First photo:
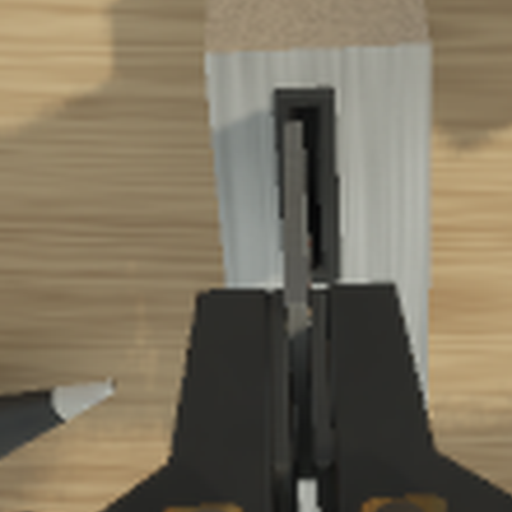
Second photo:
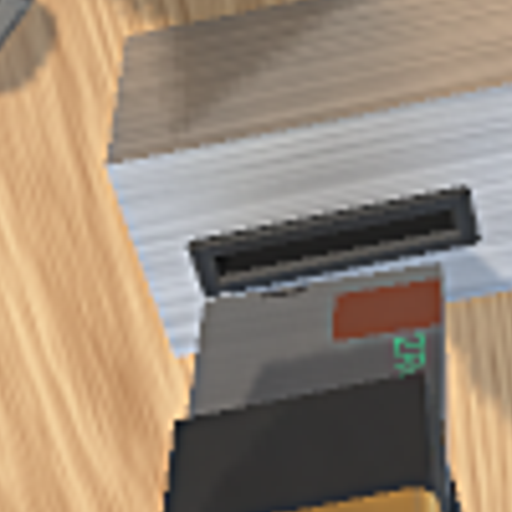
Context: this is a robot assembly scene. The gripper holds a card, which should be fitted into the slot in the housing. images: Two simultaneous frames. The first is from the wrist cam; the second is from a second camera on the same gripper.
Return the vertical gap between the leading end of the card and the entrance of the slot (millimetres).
4.5 mm

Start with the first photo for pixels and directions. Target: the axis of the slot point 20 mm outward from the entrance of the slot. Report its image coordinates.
[313, 309]

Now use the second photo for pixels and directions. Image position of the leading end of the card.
[324, 287]

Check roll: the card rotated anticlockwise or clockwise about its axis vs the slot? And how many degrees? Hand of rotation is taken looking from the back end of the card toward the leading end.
0°

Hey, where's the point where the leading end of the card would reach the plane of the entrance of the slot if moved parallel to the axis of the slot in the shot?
[323, 259]

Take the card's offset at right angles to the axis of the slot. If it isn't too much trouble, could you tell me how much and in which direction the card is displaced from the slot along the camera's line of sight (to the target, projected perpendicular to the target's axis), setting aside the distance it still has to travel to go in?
1.6 mm away from the camera

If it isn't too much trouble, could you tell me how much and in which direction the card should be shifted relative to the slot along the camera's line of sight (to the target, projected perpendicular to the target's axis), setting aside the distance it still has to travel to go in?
1.6 mm toward the camera

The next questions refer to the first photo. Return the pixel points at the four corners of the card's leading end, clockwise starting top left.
[283, 121], [302, 120], [311, 290], [293, 291]

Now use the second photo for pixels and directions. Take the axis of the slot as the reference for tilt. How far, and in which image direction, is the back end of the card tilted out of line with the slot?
3° to the left

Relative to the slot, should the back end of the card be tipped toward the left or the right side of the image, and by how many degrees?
Toward the right side, 3 degrees

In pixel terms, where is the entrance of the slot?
[334, 246]

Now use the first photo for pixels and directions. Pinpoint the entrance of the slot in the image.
[308, 194]

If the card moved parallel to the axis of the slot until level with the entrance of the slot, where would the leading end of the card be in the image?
[297, 185]

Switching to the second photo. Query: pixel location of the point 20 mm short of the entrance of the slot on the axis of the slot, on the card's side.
[339, 380]

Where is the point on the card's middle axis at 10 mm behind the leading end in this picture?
[319, 355]

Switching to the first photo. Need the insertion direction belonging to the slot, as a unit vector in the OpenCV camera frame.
[-0.08, -0.52, 0.85]

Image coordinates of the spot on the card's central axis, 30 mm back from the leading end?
[302, 384]

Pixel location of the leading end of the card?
[297, 209]
